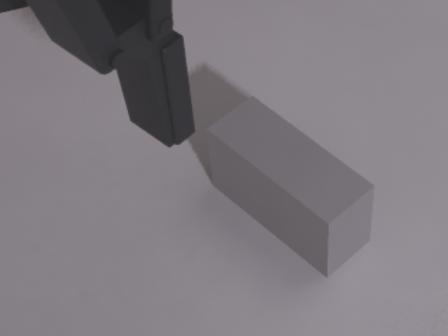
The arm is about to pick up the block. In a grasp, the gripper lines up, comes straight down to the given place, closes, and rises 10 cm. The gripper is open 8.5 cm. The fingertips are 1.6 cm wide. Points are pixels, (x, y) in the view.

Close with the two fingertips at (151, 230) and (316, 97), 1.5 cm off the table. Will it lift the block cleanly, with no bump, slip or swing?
Yes.
